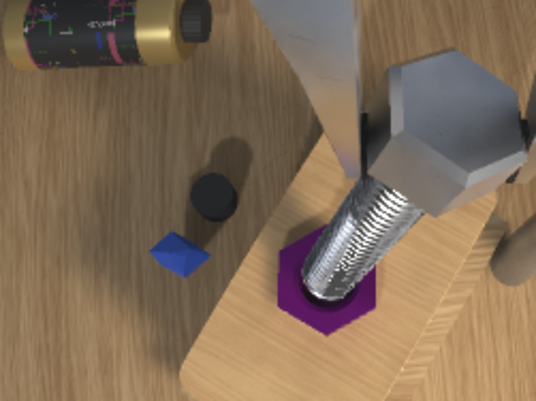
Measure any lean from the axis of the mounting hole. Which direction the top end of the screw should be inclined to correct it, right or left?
It should be inclined to the left.
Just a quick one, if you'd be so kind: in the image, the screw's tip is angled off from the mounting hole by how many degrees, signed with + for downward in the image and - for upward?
+9°
